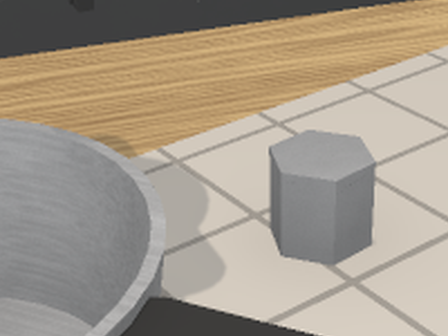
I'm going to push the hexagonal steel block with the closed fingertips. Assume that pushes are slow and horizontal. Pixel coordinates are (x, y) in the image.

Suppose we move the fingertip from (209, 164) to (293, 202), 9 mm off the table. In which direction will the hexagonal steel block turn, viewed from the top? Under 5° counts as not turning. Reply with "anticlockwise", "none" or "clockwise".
none
